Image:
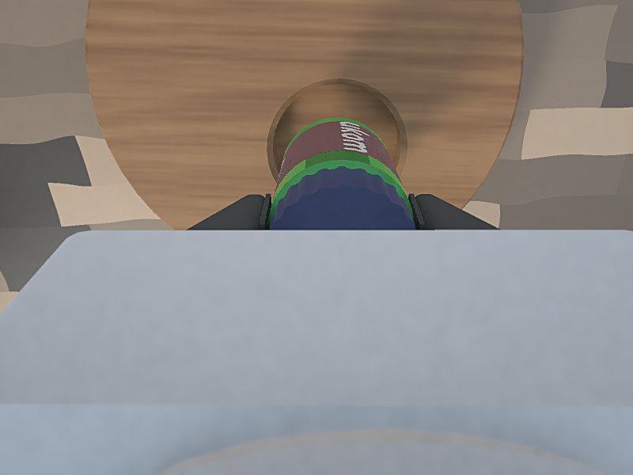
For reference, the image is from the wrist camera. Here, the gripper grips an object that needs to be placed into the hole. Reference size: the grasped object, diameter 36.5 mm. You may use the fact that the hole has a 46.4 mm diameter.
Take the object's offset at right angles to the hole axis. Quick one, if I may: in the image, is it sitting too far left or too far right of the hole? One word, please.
left

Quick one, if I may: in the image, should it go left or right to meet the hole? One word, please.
right

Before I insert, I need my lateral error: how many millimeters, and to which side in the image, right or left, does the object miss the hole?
0.9 mm, left

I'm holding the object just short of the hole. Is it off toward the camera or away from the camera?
It's off away from the camera.

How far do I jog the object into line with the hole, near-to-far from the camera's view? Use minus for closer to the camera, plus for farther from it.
-2.9 mm

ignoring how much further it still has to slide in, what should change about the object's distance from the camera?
make it closer
